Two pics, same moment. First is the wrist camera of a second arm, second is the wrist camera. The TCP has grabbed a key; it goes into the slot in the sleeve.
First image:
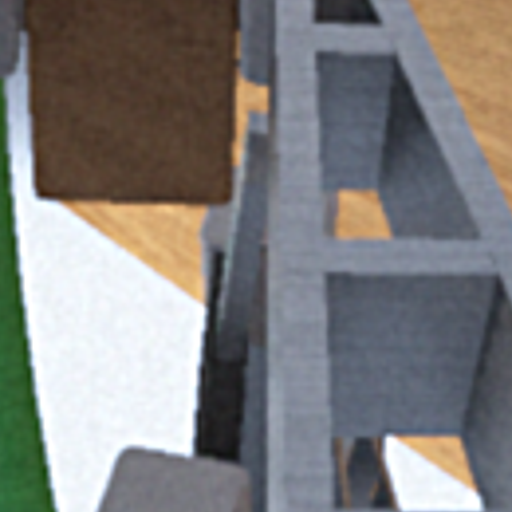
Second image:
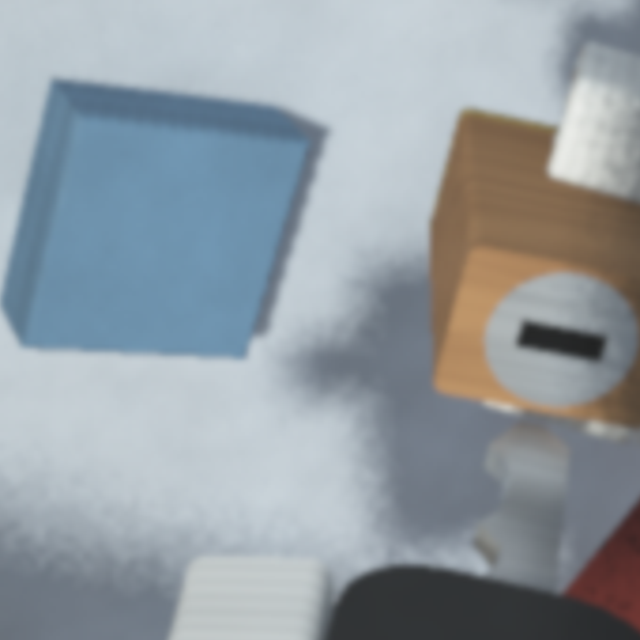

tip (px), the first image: x=263, y=122
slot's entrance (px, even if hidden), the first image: x=137, y=119
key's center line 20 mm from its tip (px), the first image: x=237, y=280
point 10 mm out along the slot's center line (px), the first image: x=138, y=217
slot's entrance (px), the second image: x=561, y=341
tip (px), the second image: x=529, y=434
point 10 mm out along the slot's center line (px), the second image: x=571, y=404
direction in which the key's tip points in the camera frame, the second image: [0.04, -0.56, 0.83]
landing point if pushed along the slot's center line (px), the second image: x=529, y=431
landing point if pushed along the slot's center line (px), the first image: x=263, y=119
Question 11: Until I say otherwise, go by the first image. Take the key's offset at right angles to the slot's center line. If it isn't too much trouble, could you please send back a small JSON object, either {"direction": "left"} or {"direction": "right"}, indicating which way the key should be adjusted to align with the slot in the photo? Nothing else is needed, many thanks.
{"direction": "left"}
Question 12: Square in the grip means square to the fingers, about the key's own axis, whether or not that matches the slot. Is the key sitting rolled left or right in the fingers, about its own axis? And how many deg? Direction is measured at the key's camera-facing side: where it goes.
13 deg right
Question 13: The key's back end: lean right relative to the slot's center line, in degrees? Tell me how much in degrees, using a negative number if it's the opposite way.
-4
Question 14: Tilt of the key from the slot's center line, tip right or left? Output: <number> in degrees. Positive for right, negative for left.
4
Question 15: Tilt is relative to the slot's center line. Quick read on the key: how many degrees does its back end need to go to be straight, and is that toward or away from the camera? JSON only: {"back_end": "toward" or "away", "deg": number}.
{"back_end": "toward", "deg": 9}
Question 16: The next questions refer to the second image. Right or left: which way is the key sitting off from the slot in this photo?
left
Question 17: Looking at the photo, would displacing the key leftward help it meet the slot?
No
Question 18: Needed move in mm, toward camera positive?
9 mm
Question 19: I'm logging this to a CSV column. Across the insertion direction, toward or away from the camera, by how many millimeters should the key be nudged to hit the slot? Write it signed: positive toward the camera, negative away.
9
